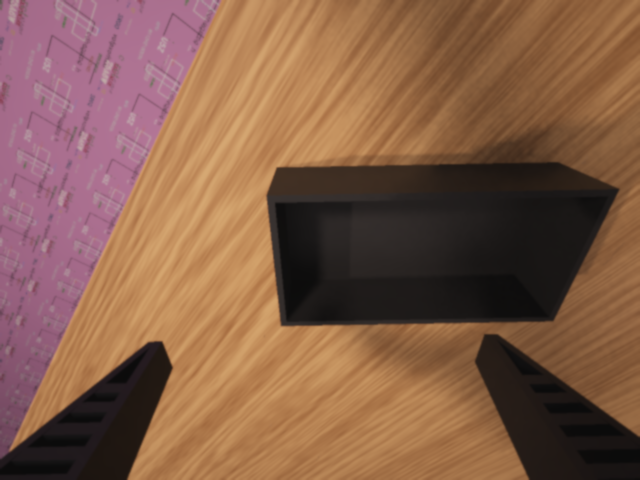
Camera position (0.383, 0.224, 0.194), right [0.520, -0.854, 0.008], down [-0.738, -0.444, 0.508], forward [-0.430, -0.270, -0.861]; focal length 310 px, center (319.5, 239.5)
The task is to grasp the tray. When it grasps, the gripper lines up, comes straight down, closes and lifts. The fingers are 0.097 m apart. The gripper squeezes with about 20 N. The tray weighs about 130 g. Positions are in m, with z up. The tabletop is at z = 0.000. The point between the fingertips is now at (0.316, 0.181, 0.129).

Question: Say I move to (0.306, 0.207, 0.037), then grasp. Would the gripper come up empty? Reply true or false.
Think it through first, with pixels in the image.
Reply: Open fingertips: (185, 213) and (359, 209)
Their height above the table: 0.037 m
Way in: clear.
The fingers overlap it by 0.010 m from their tips.
Width at the pads: 0.003 m
Once gripped, the pads press on it head-on.
Weight: about 130 g
Center of mass: (414, 240), 0.093 m horizontally from the middle of where it's gripped
The pads can hold that.
Answer: false
